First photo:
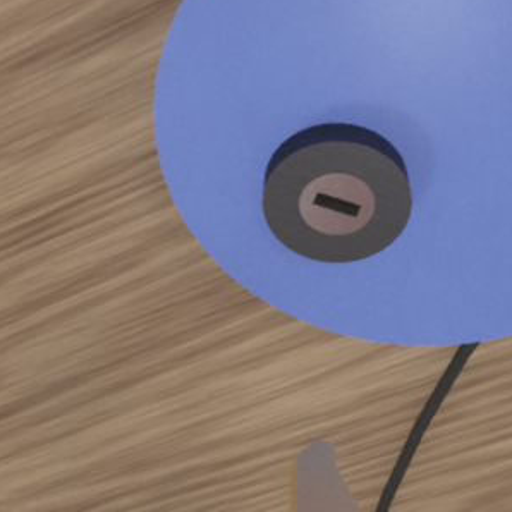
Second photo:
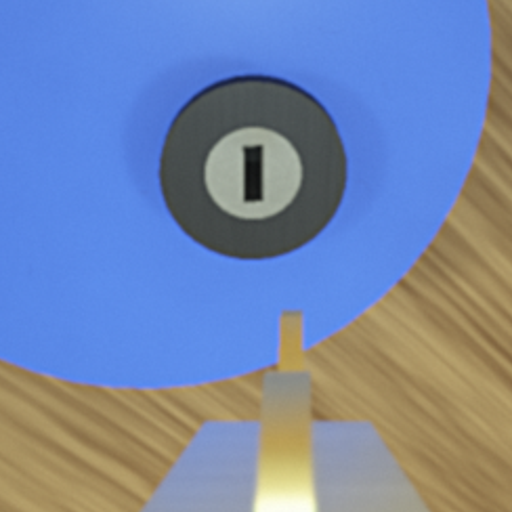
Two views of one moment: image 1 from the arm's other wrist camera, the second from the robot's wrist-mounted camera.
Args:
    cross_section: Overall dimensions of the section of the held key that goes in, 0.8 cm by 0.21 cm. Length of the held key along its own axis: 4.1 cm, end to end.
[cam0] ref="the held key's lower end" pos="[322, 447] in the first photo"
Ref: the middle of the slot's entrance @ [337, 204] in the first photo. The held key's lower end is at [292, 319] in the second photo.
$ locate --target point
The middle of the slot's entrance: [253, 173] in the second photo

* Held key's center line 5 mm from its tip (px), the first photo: [324, 485]
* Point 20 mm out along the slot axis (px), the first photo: [340, 287]
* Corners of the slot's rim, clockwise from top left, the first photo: [317, 191], [361, 205], [356, 217], [312, 203]
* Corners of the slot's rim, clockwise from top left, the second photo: [242, 145], [263, 145], [263, 201], [243, 202]
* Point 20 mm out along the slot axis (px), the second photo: [255, 219]
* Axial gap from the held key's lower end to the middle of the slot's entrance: 44.5 mm
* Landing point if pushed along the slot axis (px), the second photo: [276, 187]
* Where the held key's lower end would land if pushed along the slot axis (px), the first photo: [319, 214]
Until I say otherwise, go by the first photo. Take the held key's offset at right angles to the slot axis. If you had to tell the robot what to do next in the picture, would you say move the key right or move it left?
I'd say move it right.
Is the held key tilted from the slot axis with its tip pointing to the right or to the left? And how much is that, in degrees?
Left, 2°
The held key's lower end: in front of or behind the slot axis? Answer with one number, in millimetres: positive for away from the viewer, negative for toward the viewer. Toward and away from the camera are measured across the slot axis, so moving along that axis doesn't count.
+2.2
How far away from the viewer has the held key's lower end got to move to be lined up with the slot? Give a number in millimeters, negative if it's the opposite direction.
-2.2
